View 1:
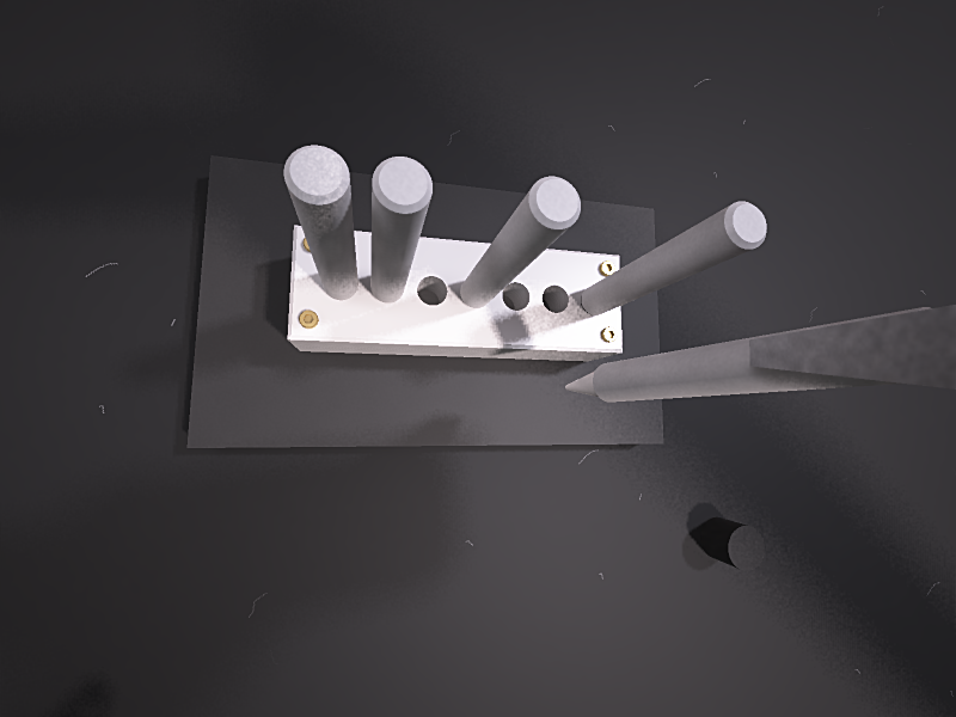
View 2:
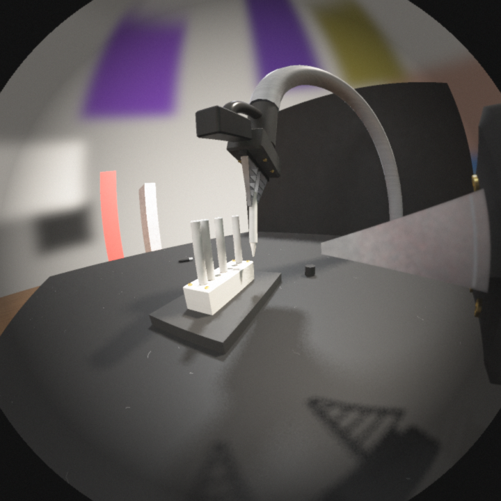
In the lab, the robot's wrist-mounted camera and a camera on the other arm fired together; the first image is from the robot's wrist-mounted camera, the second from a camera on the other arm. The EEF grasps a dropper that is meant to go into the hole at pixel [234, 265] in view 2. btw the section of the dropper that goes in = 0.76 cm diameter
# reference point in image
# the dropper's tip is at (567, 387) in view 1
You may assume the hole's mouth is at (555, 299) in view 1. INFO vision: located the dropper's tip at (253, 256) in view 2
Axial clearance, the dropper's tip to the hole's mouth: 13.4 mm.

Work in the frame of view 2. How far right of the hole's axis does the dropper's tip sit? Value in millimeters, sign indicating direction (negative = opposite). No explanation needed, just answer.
24

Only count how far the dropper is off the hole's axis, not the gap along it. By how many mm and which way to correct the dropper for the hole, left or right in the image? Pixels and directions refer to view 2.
24 mm left

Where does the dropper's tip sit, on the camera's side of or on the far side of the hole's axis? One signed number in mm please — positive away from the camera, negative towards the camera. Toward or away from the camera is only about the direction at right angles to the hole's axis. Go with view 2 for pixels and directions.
-15

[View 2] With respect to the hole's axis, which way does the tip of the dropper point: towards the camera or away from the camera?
Towards

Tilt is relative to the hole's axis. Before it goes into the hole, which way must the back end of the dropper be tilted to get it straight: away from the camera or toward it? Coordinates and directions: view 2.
The back end must be tilted 11.0° toward the camera.

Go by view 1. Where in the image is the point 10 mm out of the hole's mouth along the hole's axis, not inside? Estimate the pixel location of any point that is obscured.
(568, 290)

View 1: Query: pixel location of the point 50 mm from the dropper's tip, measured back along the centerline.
(733, 367)

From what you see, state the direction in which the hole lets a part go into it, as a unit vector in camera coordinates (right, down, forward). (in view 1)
[-0.23, 0.12, 0.97]

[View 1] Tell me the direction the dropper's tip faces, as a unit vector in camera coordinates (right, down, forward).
[-0.42, 0.13, 0.90]

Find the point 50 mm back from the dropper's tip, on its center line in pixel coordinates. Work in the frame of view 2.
(253, 214)

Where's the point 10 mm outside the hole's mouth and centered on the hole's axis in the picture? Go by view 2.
(233, 257)

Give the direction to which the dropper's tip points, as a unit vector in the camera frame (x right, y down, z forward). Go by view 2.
[0.01, 1.00, 0.01]

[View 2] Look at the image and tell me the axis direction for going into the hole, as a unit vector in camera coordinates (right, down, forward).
[0.07, 0.98, 0.21]

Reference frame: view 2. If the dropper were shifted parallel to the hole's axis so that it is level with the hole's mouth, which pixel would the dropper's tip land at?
(254, 267)

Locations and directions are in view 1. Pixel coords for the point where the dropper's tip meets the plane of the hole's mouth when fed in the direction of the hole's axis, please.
(549, 389)

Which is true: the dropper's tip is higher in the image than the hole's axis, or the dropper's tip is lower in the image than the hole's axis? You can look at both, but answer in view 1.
Lower

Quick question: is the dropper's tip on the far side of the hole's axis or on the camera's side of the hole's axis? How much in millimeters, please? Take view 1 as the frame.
Camera's side, 13 mm

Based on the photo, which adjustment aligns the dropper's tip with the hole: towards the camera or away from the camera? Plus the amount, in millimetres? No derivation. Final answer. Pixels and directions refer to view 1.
Away, 13 mm
